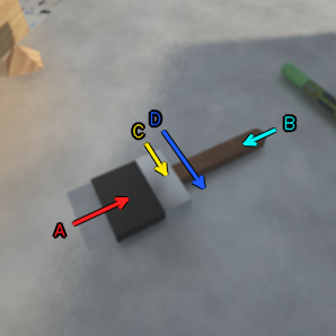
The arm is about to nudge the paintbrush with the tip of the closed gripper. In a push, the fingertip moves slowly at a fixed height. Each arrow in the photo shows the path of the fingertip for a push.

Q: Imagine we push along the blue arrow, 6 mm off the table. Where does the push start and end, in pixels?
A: From [163, 132] to [202, 186]

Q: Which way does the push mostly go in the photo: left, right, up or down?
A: down

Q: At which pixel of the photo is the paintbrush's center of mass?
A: [169, 178]

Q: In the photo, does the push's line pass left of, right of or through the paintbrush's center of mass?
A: Right of it

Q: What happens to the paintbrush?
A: It slides, and turns clockwise by about 30° (seen from above).
